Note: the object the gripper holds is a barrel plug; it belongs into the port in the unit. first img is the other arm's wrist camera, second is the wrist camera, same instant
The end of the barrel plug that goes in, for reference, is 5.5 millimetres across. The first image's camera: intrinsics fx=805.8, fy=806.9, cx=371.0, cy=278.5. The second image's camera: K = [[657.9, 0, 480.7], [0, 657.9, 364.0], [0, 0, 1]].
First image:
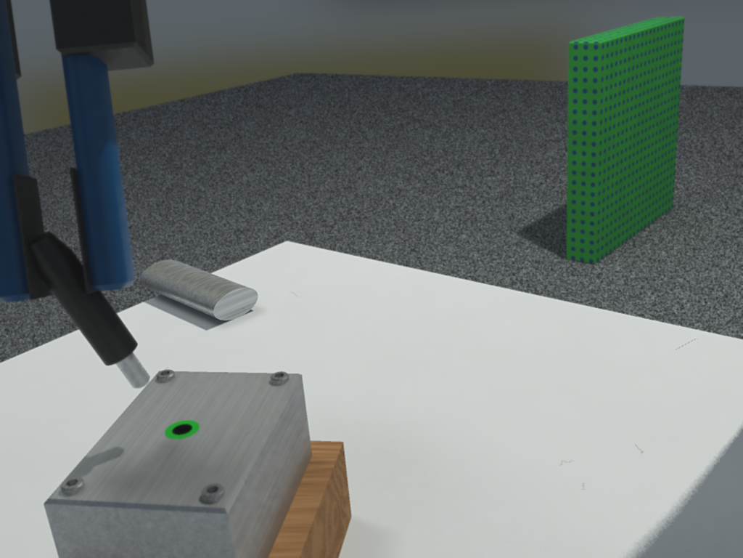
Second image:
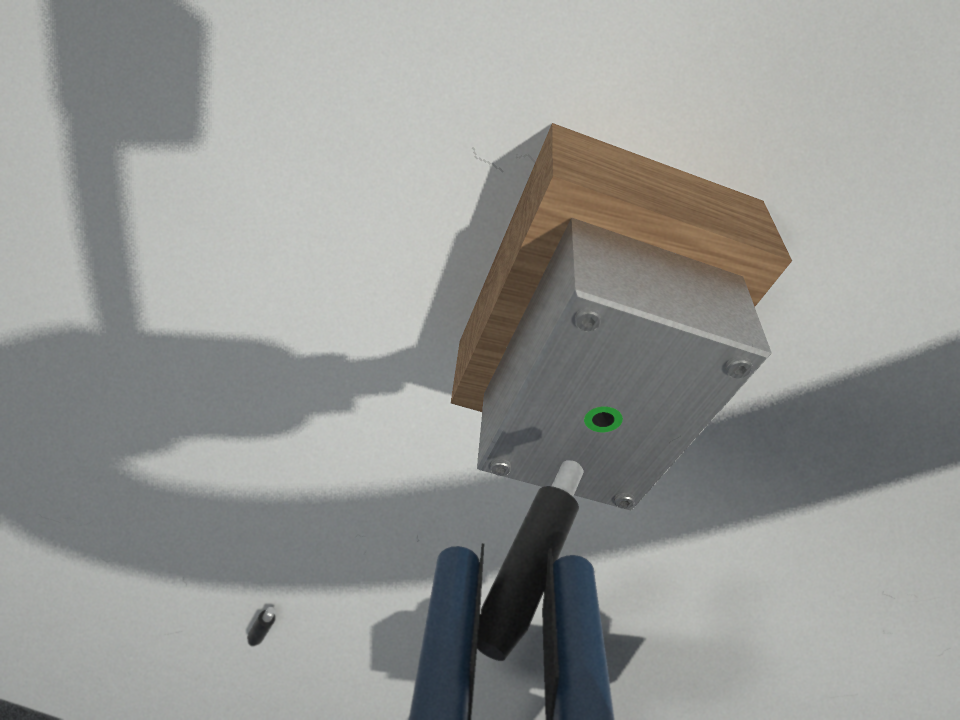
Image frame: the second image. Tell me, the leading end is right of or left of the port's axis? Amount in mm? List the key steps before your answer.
Leading end at (573, 465), port at (603, 419)
Gap along the axis ≈ 16.0 mm
Pushed straight in, it lands at (571, 417)
Its miss has a component of 31.2 px left
Scale that way ≈ 3.9 px/mm
Offset = 31.2 / 3.9 = 8.0 mm
=> left, 8.0 mm
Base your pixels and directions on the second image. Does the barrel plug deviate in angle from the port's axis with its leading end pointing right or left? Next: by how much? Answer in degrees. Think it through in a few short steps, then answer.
Leading end at (573, 465)
30 mm back along its center line: (526, 570)
If it were straight, that would be at (578, 579)
The difference has a component of 51.3 px left
At about 4.76 px/mm, that's 51.3 / 4.76 = 10.8 mm
Its tail end leans asin(10.8 / 30) = 21° that way, so its leading end points right
=> right, 21°
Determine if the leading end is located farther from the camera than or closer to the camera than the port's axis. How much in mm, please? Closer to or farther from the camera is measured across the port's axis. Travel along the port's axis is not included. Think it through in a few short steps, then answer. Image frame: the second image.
The second image: leading end at (573, 465), port at (603, 419)
The first image: leading end at (143, 383), port at (182, 429)
Let g be the gap along the axis, d the offset away from the second image's camera, and s the offset to the right in the second image
s ≈ -8.0 mm
In the second image it looks 10.7 mm out along the axis: 0.74 g + 0.67 d + 0.02 s = 10.7
In the first image it looks 14.7 mm out along the axis: 0.86 g - 0.5 d - 0.01 s = 14.7
Solving: g = 16.1 mm, d = -1.6 mm
=> closer, 1.6 mm
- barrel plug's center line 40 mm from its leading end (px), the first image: (58, 266)
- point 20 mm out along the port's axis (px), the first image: (170, 367)
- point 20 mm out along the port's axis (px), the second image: (608, 482)
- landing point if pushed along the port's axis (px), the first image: (153, 433)
